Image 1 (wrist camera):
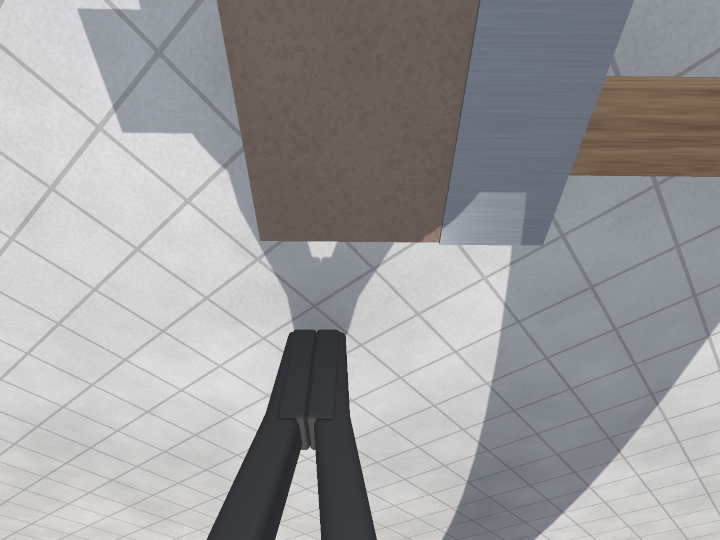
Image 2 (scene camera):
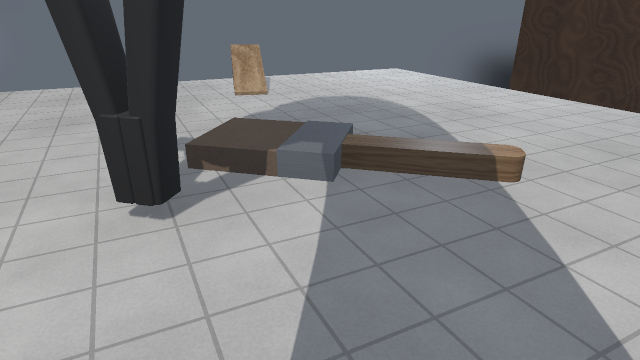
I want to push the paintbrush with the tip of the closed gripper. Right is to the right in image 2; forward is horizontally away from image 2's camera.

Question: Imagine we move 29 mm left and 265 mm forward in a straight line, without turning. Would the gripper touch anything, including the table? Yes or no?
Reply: Yes
